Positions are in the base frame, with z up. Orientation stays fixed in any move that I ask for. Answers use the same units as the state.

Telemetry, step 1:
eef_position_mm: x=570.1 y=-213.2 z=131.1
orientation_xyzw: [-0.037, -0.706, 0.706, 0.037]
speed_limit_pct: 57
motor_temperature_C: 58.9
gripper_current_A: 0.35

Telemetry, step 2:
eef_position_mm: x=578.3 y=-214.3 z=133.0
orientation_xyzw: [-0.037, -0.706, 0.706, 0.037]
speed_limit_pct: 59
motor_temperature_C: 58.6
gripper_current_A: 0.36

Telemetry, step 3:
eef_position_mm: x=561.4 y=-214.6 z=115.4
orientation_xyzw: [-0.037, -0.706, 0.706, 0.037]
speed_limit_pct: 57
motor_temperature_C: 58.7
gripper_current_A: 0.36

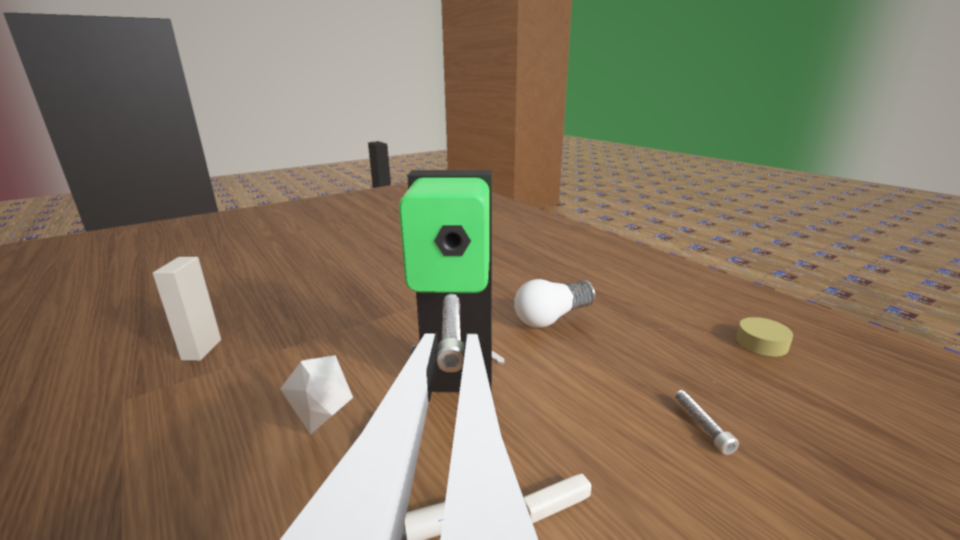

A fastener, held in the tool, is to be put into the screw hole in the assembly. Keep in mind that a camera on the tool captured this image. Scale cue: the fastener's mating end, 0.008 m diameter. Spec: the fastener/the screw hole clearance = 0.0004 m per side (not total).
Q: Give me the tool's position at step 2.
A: x=578.3 y=-214.3 z=133.0
